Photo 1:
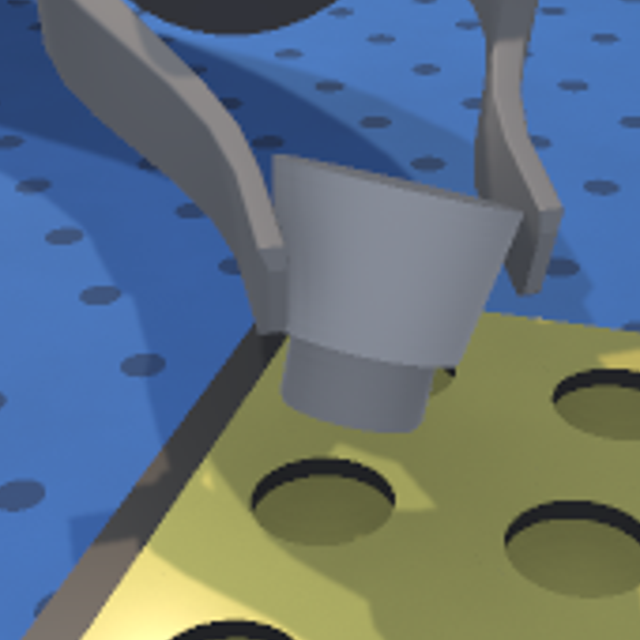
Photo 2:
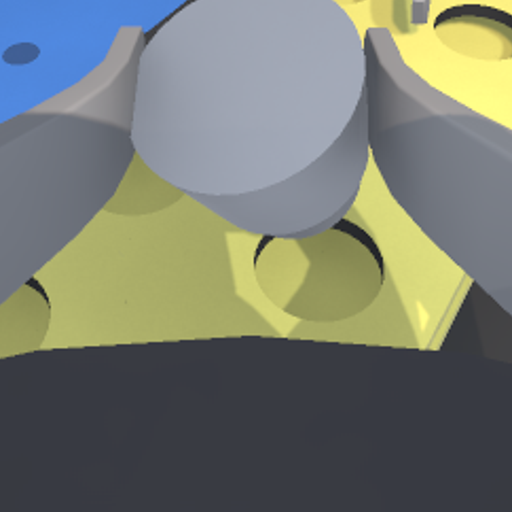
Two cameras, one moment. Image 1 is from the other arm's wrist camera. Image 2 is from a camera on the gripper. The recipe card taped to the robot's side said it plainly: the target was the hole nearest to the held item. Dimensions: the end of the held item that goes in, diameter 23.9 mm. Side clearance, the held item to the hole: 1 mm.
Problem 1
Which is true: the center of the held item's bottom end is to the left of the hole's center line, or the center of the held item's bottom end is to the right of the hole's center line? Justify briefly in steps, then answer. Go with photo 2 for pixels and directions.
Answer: Lower end at (299, 180), hole at (318, 263)
Gap along the axis ≈ 19.8 mm
Pushed straight in, it lands at (296, 249)
Its miss has a component of 23.5 px to the left
Scale that way ≈ 5.03 px/mm
Offset = 23.5 / 5.03 = 4.7 mm
Answer: Left
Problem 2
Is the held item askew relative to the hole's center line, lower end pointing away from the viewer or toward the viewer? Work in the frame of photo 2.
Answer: Away
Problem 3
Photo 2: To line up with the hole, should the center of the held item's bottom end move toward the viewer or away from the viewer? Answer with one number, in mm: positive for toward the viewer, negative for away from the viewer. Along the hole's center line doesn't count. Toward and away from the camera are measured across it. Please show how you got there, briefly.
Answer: Photo 2: lower end at (299, 180), hole at (318, 263)
Photo 1: lower end at (350, 411), hole at (322, 499)
Let g be the gap along the axis, d the offset away from photo 2's camera, and s the offset to the right in photo 2
s ≈ -4.7 mm
In photo 2 it looks 14.5 mm out along the axis: 0.61 g + 0.79 d + 0.02 s = 14.5
In photo 1 it looks 14.3 mm out along the axis: 0.8 g - 0.6 d - 0.08 s = 14.3
Solving: g = 19.8 mm, d = 3.2 mm
Answer: 3.2
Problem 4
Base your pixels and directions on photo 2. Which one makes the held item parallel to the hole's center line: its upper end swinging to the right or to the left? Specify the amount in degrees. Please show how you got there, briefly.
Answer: Lower end at (299, 180)
30 mm back along its center line: (252, 96)
If it were straight, that would be at (306, 53)
The difference has a component of 50.0 px to the left
At about 6.11 px/mm, that's 50.0 / 6.11 = 8.2 mm
Its upper end leans asin(8.2 / 30) = 16° that way, so its lower end points to the right
Answer: 16 deg right
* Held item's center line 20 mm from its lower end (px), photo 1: (376, 287)
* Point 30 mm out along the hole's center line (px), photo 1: (317, 348)
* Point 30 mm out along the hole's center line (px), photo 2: (327, 154)
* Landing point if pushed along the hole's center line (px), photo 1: (351, 507)
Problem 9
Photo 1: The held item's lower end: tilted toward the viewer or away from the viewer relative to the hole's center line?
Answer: Toward
